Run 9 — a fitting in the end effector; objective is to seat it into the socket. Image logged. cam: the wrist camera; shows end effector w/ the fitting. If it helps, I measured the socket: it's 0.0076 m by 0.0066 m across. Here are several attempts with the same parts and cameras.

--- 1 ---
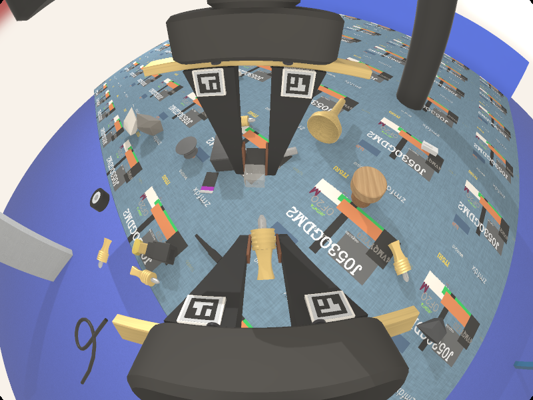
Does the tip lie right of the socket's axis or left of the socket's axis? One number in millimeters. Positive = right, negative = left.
+6.7
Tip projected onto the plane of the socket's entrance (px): (263, 185)
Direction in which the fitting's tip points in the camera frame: [-0.07, -0.96, 0.27]

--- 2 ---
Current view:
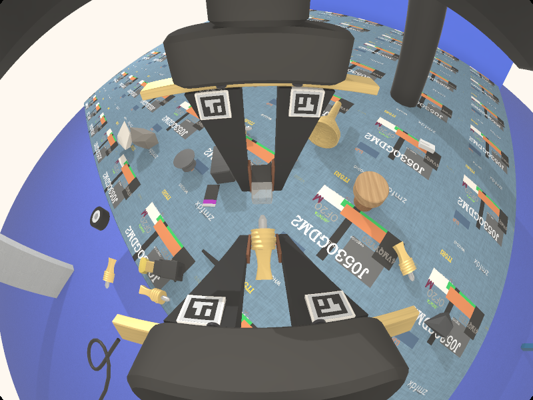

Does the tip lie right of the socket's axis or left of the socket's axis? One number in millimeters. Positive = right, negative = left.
0.0
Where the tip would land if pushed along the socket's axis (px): (262, 201)
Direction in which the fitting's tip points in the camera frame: [-0.03, -0.96, 0.28]

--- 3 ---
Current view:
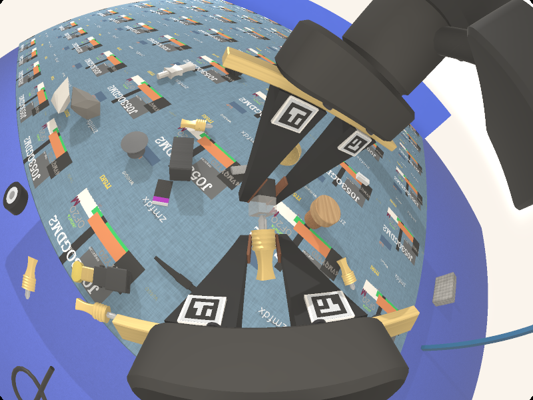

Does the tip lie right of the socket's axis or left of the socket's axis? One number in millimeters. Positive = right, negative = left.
-0.1
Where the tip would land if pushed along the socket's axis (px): (262, 214)
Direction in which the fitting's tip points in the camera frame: [-0.06, -0.97, 0.22]

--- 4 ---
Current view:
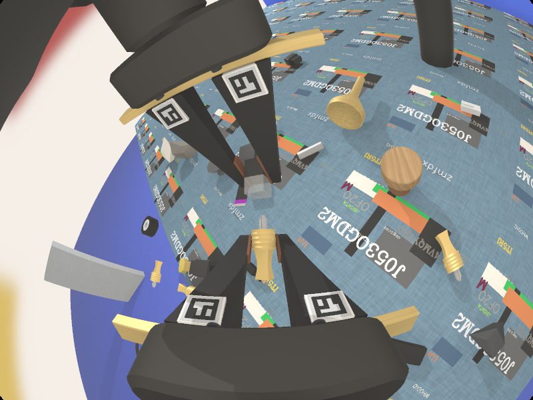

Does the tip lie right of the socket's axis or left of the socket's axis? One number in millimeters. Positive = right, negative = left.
+3.0
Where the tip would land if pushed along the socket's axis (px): (262, 198)
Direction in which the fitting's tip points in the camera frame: [-0.03, -0.97, 0.24]
